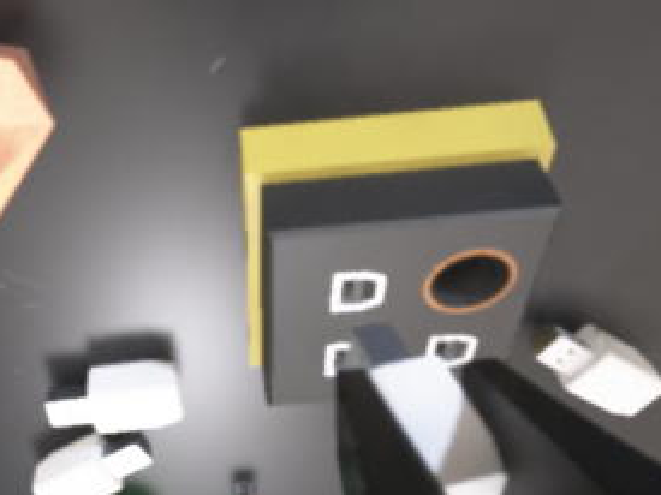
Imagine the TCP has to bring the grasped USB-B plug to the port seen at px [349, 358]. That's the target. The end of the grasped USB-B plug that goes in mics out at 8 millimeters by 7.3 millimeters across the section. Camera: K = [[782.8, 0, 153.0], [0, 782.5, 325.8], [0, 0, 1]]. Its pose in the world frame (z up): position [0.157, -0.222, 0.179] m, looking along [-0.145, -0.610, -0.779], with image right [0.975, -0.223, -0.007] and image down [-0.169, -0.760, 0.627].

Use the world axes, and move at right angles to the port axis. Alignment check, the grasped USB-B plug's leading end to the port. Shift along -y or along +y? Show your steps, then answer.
Move right ≈ -4.5 mm, along [0.99, 0.11, 0.04]
Move farther from the camera ≈ 38.6 mm, along [0.11, -0.98, -0.17]
y: -4.5 × 0.11 + 38.6 × -0.98 = -38.3 mm
Answer: -y

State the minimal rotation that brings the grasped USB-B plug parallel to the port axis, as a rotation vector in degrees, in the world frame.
[3, -12, -2]

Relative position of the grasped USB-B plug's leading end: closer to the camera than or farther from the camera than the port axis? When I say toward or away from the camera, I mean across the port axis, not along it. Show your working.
Tip at (368, 338), port at (349, 358)
Gap along the axis ≈ 25.6 mm
Pushed straight in, it lands at (343, 238)
Its miss has a component of 117.6 px closer to the camera
Scale that way ≈ 3.05 px/mm
Offset = 117.6 / 3.05 = 38.6 mm
Answer: Closer

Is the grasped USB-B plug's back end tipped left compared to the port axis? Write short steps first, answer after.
Tip at (368, 338)
30 mm back along its center line: (450, 478)
If it were straight, that would be at (407, 492)
The difference has a component of 44.8 px right
At about 7.03 px/mm, that's 44.8 / 7.03 = 6.4 mm
Its back end leans asin(6.4 / 30) = 12° that way, so its tip points left
Answer: No

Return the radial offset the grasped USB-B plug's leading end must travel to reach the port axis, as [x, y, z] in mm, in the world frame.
[-0.2, -38.2, -6.9]
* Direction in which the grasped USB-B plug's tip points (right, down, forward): [-0.20, -0.67, 0.71]
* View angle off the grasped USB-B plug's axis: 52°
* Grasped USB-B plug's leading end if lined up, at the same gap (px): (370, 453)
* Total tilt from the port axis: 12°
